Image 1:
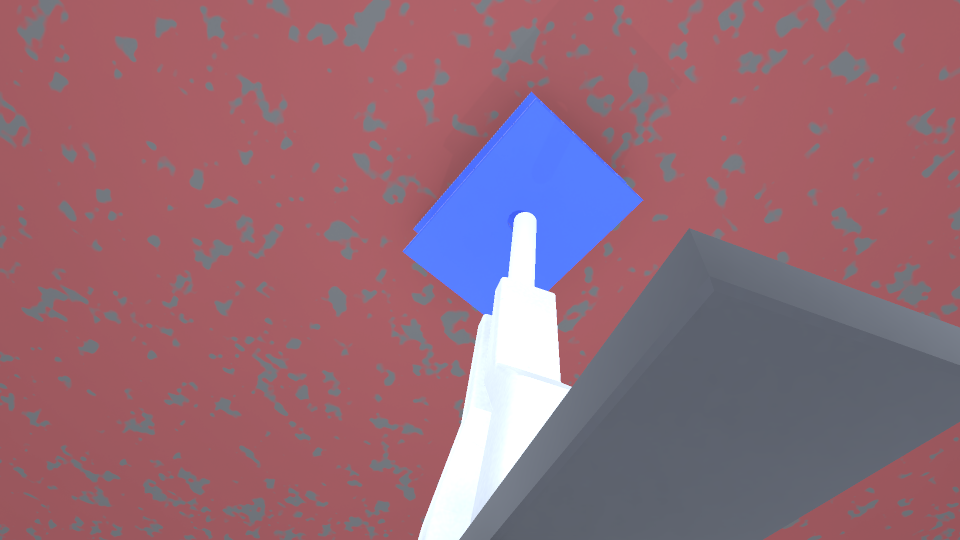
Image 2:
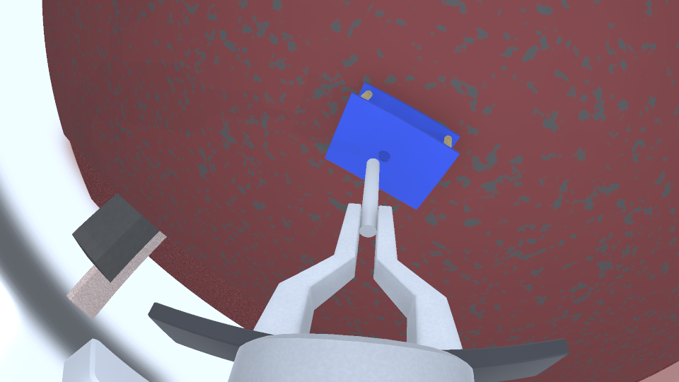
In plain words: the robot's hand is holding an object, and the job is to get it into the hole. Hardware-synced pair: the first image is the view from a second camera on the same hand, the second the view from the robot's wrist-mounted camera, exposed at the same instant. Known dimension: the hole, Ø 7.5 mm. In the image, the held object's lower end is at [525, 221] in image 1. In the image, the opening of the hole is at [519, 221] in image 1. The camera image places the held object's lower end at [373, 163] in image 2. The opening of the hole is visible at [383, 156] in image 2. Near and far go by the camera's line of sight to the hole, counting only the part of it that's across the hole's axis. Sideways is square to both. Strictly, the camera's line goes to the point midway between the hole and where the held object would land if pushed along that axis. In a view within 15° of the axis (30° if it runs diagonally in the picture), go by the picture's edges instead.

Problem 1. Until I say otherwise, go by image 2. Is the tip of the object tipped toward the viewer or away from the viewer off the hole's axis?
Away

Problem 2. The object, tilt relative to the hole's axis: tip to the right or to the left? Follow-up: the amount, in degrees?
Left, 13°

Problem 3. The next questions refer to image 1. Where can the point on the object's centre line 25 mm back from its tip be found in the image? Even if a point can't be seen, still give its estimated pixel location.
[522, 268]

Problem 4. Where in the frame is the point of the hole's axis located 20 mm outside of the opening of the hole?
[521, 242]

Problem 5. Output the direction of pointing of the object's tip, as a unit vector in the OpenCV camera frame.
[0.11, -0.61, 0.79]

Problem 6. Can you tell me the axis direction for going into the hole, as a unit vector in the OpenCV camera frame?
[0.03, -0.41, 0.91]

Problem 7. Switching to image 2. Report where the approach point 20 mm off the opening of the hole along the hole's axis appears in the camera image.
[374, 174]

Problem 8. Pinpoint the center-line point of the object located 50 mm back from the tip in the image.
[368, 225]

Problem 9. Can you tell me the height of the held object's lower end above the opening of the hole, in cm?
1.1 cm

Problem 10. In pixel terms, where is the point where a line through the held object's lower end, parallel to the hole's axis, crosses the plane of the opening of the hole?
[378, 155]

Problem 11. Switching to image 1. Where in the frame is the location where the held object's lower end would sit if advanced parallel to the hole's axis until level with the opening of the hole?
[523, 211]
